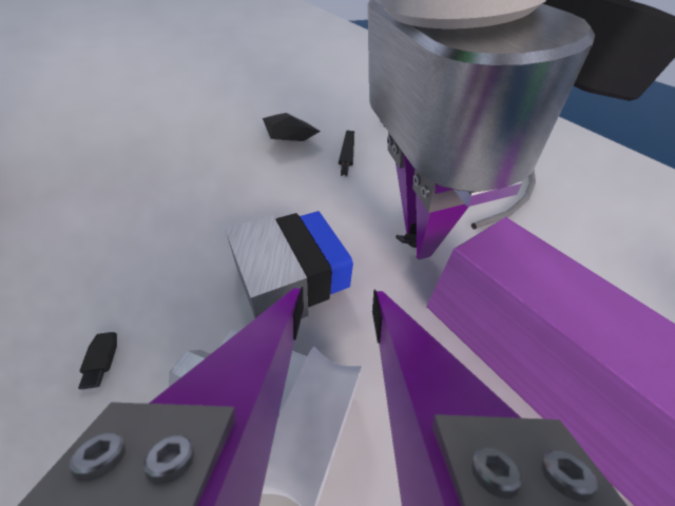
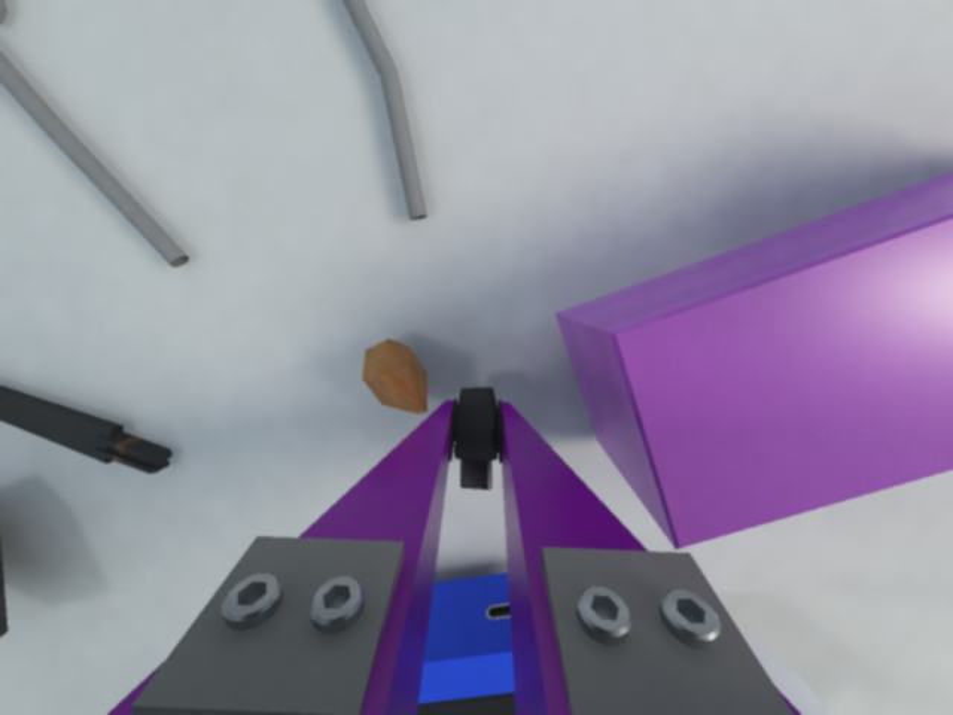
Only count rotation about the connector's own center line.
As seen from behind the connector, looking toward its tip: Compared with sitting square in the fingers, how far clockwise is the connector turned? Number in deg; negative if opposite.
+19.8
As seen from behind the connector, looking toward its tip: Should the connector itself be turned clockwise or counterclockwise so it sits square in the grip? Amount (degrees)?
Counterclockwise, 19.8°
